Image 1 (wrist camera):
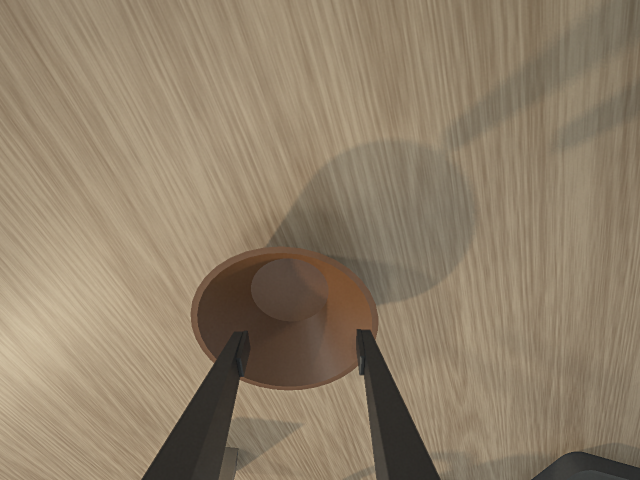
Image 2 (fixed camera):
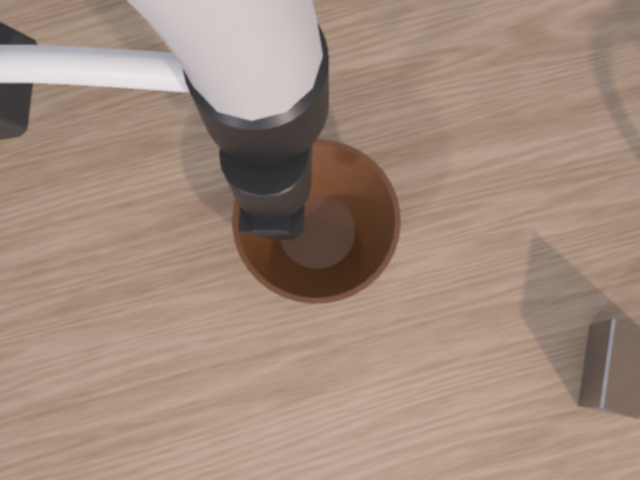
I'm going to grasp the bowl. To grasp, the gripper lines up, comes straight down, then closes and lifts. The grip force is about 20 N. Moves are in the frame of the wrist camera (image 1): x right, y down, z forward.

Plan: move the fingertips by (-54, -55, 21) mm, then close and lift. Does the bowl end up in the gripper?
No.

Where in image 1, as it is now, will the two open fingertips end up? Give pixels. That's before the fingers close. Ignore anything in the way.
(152, 220) and (245, 219)

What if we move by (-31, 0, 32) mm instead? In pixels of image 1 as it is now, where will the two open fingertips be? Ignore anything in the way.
(206, 322) and (293, 321)

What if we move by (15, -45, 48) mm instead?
(291, 238) and (372, 237)
